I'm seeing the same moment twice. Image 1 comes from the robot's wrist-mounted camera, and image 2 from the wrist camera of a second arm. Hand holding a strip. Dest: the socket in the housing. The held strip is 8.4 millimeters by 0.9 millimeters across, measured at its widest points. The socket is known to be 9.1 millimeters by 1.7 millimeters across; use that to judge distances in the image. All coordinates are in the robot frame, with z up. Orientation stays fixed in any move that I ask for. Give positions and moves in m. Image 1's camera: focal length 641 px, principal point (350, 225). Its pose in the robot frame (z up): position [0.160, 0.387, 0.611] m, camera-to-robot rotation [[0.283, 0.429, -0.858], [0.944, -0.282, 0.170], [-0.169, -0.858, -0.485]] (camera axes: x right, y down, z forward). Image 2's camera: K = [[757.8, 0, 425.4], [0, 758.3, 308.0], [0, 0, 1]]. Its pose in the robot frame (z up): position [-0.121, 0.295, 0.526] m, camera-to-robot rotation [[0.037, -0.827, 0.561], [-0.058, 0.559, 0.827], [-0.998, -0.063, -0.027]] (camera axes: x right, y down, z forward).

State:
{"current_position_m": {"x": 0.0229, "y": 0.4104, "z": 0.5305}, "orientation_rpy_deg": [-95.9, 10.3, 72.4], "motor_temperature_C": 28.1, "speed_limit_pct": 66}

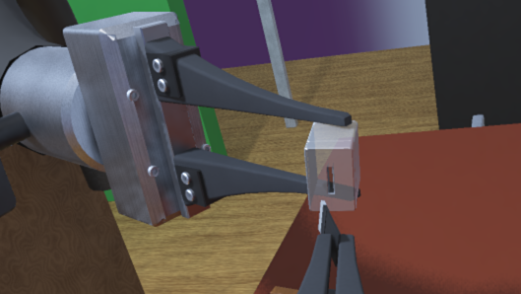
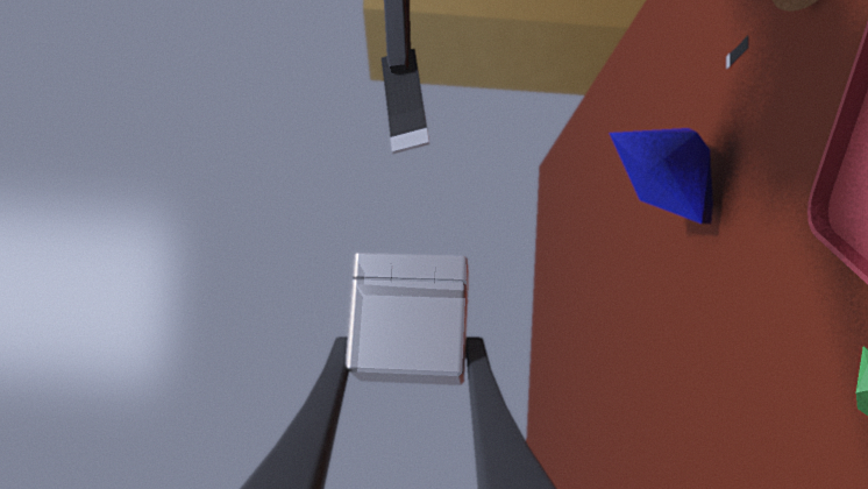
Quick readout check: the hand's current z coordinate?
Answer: 0.5305
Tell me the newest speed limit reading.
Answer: 66%
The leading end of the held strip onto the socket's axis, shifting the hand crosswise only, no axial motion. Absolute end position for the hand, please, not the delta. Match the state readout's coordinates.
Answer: {"x": 0.0227, "y": 0.4098, "z": 0.5284}
